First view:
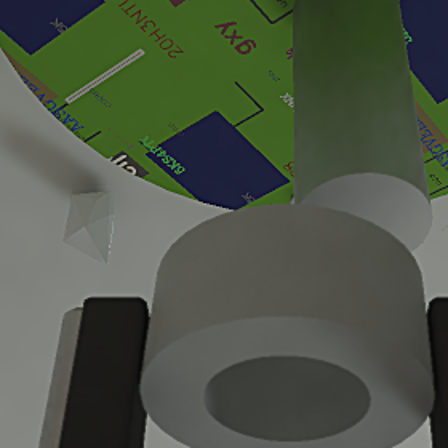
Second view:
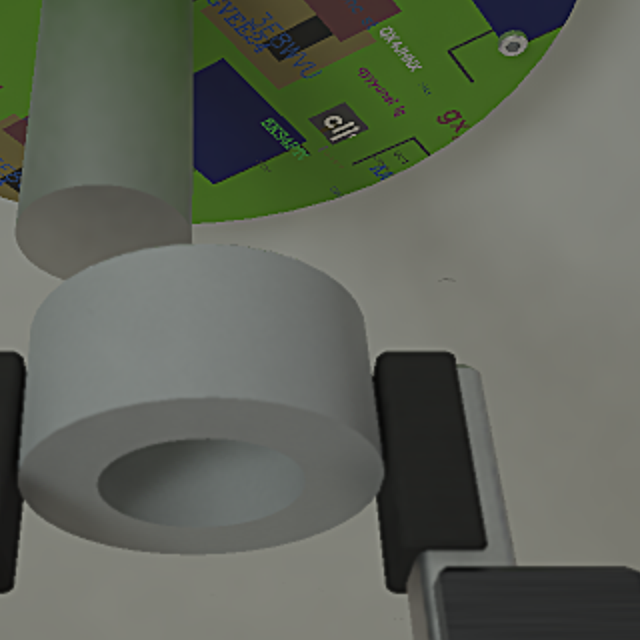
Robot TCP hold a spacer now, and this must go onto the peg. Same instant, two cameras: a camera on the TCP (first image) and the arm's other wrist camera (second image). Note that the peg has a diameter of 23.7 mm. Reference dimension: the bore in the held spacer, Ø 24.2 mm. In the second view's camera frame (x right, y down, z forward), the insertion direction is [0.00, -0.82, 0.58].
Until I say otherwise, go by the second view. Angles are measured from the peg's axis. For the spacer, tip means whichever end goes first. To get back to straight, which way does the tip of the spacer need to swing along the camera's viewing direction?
Toward the camera

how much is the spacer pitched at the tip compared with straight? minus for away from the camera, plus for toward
-2°
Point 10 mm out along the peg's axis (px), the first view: (366, 267)
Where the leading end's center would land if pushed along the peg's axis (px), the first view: (289, 220)
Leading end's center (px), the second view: (198, 342)
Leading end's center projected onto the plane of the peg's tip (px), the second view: (198, 241)
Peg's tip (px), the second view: (104, 239)
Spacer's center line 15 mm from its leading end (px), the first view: (287, 374)
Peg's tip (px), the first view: (363, 222)
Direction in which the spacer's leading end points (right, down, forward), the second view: [-0.02, -0.80, 0.60]
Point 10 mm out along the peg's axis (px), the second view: (100, 302)
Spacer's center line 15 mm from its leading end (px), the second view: (200, 450)
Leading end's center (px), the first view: (289, 292)

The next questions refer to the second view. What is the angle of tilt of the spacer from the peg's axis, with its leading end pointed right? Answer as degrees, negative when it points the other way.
-1
